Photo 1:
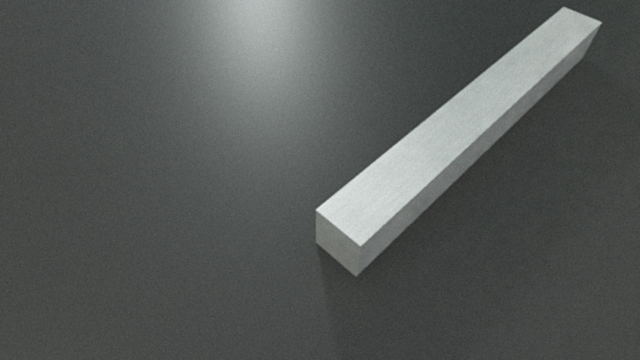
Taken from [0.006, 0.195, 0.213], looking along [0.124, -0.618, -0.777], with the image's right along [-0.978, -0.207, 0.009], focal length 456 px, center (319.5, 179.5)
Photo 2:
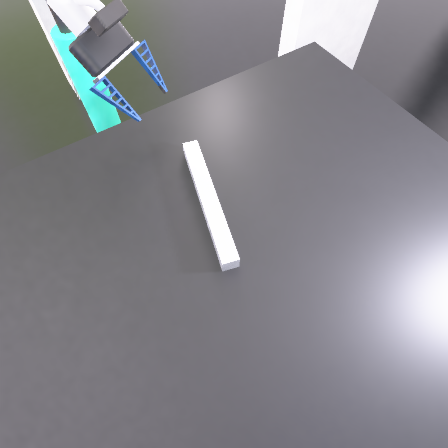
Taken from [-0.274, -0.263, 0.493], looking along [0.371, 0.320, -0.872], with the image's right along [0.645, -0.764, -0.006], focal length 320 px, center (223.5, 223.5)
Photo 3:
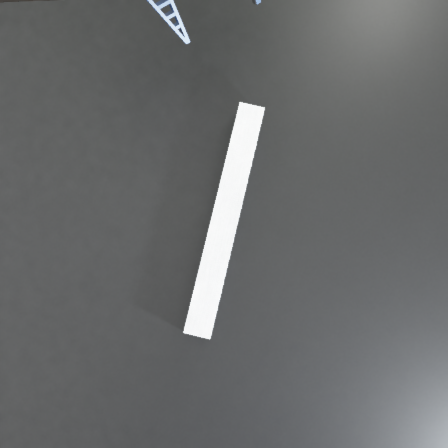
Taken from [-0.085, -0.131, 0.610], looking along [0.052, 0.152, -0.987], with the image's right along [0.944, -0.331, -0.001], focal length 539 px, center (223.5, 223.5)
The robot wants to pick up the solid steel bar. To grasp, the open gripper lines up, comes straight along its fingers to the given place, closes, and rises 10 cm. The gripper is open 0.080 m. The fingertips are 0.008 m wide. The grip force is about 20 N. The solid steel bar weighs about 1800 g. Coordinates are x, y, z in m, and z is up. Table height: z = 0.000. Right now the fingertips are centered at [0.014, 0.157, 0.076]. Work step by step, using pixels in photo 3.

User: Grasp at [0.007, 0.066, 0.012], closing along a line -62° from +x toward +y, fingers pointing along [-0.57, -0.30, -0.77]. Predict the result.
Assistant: Open fingertips: [217, 99] and [269, 144]
Their height above the table: 0.012 m
Way in: clear.
The fingers overlap it by 0.026 m from their tips.
Width at the pads: 0.039 m
Once gripped, the pads press on it about 15° from head-on.
Weight: about 1800 g
Center of mass: [225, 218]
That's more twist than the pads can resist.
Answer: It swings in the fingers, since they grip too far from its center of mass.
